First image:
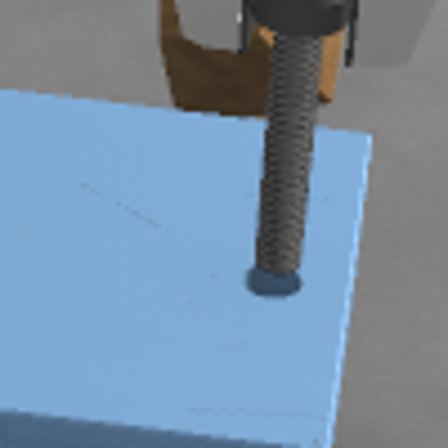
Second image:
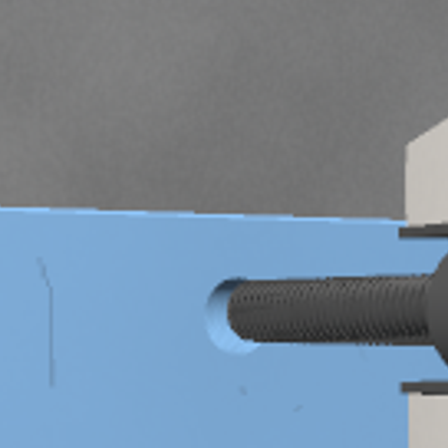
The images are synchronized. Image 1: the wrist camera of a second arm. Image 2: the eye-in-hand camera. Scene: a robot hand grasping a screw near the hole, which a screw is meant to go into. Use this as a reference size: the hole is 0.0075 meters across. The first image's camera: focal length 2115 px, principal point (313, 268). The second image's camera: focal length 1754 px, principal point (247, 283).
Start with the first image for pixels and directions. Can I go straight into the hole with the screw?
Yes. It's lined up and straight, so push it straight in.
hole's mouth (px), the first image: (272, 281)
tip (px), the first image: (277, 262)
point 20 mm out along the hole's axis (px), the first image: (285, 142)
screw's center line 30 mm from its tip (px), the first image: (297, 46)
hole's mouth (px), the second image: (238, 316)
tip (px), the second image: (251, 311)
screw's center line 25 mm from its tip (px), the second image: (412, 310)
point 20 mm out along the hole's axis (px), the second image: (360, 315)
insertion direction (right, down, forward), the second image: [-0.53, 0.02, 0.85]
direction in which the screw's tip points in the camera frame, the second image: [-0.53, 0.02, 0.85]
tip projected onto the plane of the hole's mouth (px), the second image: (236, 311)
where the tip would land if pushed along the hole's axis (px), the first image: (275, 280)

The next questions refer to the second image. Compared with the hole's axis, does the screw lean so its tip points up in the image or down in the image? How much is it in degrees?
0°
